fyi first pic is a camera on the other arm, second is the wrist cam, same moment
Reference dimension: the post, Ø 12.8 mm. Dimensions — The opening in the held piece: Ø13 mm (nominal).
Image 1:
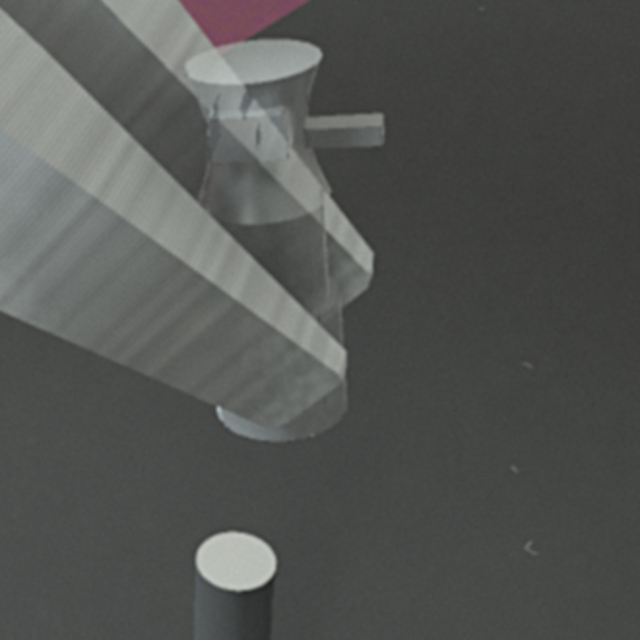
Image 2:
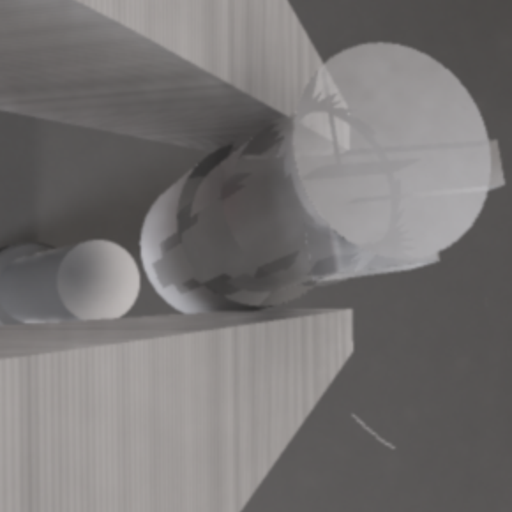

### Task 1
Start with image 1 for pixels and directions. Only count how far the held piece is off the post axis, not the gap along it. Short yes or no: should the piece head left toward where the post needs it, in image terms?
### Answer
Yes

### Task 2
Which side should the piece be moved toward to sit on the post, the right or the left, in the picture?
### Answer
left

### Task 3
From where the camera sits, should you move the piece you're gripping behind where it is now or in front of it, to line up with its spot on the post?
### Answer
In front

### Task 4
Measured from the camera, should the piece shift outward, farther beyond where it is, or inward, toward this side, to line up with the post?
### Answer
Inward

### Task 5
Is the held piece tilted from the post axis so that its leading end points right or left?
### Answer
Right

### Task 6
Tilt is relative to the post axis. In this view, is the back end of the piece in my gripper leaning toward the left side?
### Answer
Yes

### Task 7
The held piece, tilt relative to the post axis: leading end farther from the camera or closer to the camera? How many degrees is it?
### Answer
Closer, 6 degrees

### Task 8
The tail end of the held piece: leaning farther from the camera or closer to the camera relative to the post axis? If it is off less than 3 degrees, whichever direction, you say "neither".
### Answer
Farther

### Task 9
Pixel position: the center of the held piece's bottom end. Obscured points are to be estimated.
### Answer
(281, 406)

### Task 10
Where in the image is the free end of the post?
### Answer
(236, 560)

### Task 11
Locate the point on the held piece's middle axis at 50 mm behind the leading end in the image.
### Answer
(254, 88)

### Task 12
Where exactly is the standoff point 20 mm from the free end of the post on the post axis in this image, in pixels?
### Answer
(240, 467)

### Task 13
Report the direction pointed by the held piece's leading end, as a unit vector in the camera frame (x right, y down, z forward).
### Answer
[0.15, 0.89, 0.44]

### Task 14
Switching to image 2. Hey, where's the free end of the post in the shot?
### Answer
(99, 281)

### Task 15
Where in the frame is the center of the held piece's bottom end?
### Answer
(213, 247)

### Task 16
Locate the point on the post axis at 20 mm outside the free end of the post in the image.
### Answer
(146, 275)

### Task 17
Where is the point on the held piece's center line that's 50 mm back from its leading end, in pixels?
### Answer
(376, 160)

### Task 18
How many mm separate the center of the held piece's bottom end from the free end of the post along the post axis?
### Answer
30.7 mm

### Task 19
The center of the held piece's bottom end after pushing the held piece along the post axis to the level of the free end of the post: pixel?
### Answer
(131, 260)

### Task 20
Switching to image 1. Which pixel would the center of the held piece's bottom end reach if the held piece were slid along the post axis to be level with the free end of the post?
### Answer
(271, 554)

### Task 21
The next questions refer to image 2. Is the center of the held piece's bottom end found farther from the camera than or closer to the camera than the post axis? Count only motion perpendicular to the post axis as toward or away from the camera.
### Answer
Farther

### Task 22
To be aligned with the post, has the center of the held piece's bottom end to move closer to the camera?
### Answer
Yes
